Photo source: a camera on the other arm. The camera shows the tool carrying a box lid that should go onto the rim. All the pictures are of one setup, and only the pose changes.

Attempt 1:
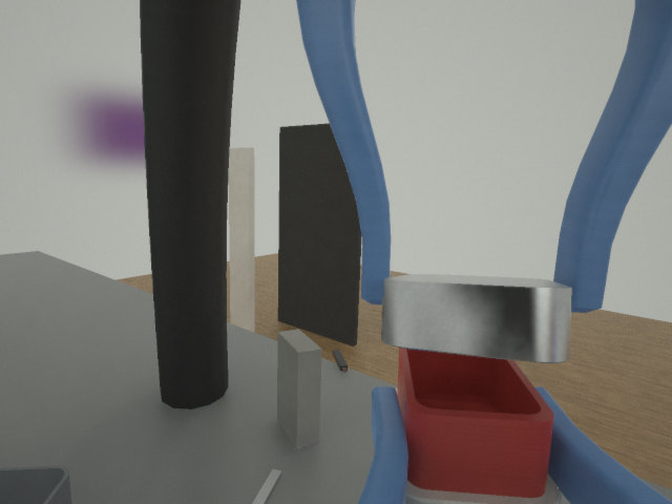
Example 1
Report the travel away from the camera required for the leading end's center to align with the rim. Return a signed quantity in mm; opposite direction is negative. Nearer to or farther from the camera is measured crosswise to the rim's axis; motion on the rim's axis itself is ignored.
7.0
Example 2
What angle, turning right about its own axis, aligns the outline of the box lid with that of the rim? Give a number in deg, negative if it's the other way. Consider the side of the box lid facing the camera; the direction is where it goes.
16
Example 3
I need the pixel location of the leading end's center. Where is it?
[472, 334]
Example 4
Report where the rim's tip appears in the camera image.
[462, 371]

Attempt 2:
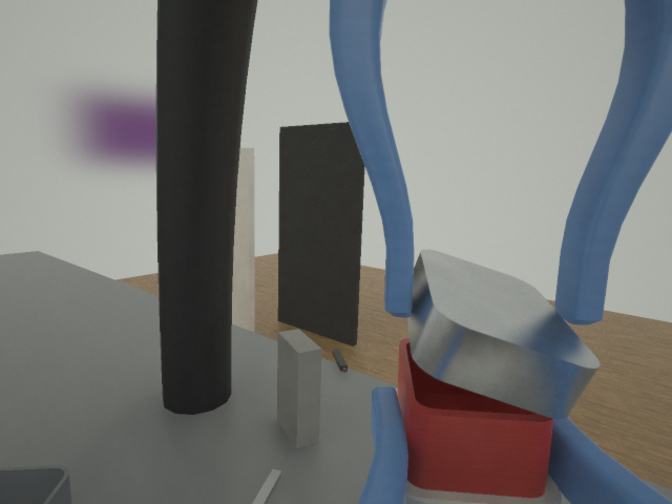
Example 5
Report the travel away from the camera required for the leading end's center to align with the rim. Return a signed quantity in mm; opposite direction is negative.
-1.5
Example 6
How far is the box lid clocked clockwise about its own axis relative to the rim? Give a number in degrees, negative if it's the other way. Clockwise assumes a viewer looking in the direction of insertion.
0
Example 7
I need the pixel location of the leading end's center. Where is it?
[472, 340]
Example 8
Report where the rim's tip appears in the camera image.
[462, 371]

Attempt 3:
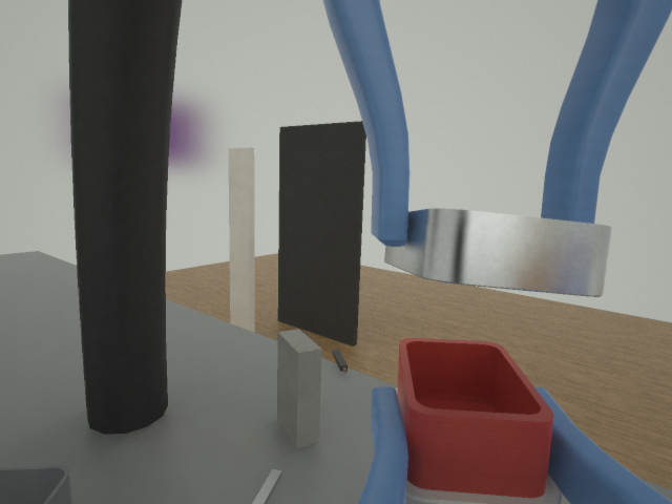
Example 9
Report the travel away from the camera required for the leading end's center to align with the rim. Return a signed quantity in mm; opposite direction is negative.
5.6
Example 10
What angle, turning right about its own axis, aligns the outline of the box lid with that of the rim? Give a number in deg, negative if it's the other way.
-10
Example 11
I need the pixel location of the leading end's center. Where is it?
[472, 275]
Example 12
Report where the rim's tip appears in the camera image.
[462, 371]
